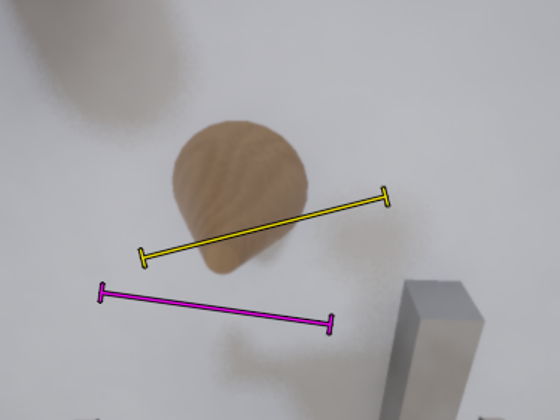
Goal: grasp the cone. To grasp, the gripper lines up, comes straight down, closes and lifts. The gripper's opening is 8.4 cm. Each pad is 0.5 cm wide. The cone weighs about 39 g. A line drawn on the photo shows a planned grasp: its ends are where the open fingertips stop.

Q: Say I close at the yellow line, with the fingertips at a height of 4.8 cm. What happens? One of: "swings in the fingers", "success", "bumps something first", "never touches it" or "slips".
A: success
